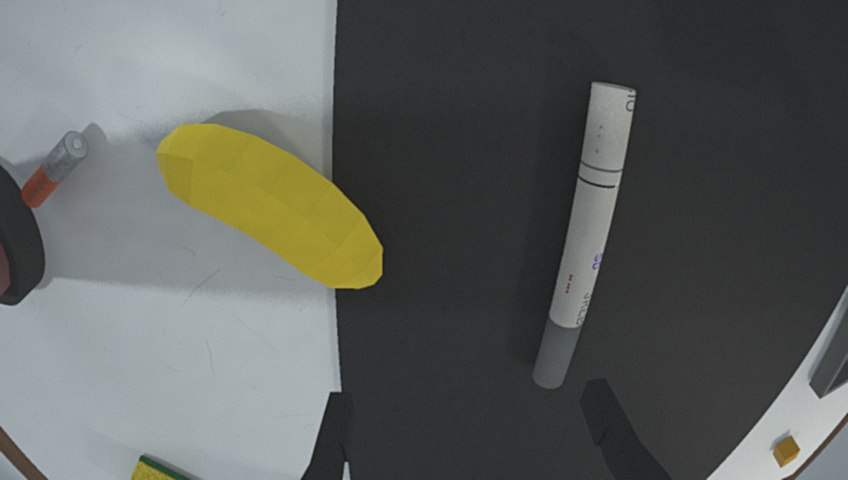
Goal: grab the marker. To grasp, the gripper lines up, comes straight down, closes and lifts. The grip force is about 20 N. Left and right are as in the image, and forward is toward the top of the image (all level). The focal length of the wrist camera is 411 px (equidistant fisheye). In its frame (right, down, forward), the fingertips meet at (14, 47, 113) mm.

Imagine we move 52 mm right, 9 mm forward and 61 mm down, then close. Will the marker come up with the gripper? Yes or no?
Yes
